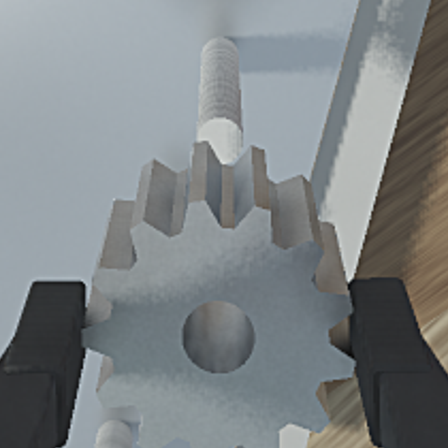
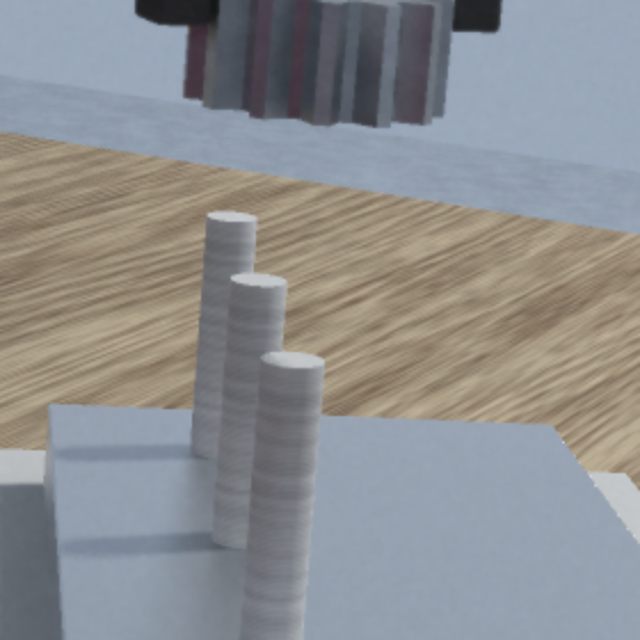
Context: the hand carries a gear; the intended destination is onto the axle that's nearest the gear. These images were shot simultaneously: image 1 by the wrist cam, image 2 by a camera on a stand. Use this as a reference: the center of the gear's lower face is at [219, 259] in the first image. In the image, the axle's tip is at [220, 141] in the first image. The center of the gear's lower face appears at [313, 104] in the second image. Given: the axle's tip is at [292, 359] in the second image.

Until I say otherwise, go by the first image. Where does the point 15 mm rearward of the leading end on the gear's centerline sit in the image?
[218, 326]
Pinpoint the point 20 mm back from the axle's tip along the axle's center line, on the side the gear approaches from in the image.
[220, 194]
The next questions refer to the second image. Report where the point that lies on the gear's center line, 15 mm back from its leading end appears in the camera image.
[321, 2]
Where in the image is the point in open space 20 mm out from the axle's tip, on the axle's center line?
[303, 228]
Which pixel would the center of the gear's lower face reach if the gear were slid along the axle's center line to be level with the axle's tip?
[293, 359]
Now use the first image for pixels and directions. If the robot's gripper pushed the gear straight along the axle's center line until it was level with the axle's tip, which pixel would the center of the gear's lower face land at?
[219, 142]
